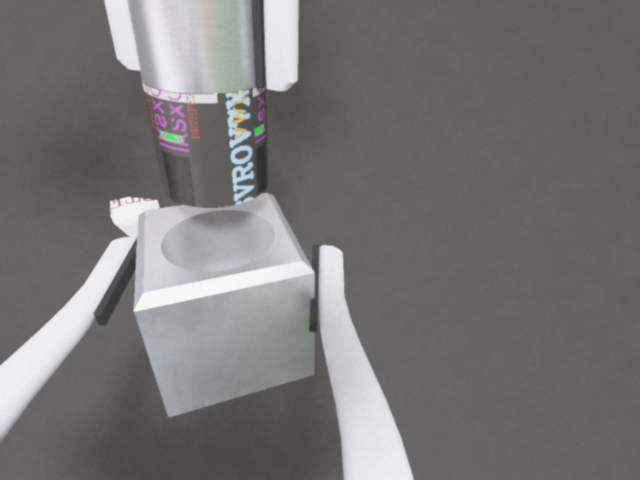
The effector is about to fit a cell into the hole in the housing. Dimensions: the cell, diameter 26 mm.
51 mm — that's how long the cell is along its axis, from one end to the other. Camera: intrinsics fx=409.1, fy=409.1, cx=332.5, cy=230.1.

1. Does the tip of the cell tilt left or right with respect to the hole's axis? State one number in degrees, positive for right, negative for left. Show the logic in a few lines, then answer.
Tip at [217, 183]
30 mm back along its center line: [203, 58]
If it were straight, that would be at [199, 57]
The difference has a component of 4.2 px right
At about 4.83 px/mm, that's 4.2 / 4.83 = 0.9 mm
Its rear end leans asin(0.9 / 30) = 2° that way, so its tip points left
So: -2
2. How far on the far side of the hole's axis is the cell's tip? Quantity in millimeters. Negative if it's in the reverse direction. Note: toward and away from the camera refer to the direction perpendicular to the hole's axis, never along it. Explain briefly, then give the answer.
Tip at [217, 183], hole at [219, 237]
Gap along the axis ≈ 10.2 mm
Pushed straight in, it lands at [222, 217]
Its miss has a component of 19.2 px to the far side
Scale that way ≈ 2.01 px/mm
Offset = 19.2 / 2.01 = 9.6 mm
So: 9.6
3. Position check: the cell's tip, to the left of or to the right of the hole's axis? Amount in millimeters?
1.4 mm right
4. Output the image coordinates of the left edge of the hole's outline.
[160, 245]
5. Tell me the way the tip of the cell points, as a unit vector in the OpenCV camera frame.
[-0.06, 0.83, 0.55]
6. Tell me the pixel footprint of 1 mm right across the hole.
4.2
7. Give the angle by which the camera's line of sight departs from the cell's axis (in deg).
63
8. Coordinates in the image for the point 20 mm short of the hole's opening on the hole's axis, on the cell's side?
[208, 162]
